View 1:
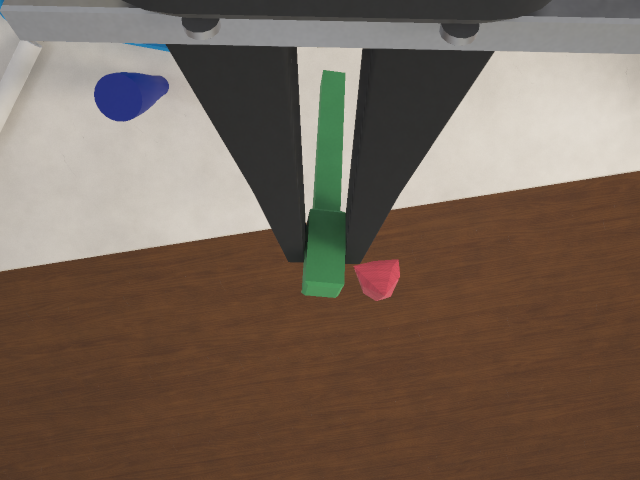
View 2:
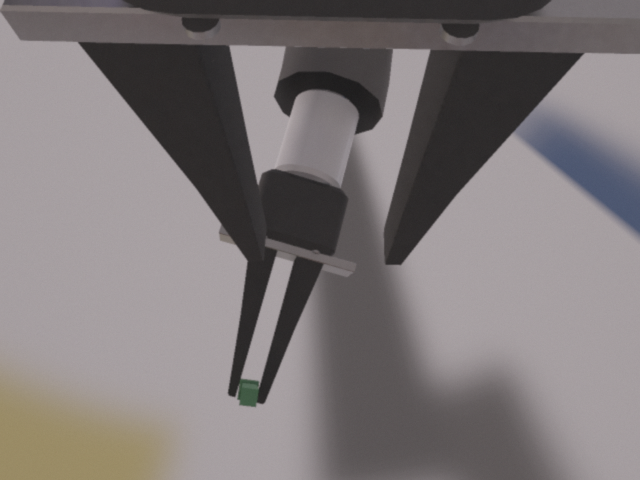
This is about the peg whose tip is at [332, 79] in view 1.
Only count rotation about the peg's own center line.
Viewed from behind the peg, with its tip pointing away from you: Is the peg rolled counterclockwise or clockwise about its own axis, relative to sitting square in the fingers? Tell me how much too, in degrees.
clockwise, 7 degrees
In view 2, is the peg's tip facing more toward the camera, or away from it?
toward
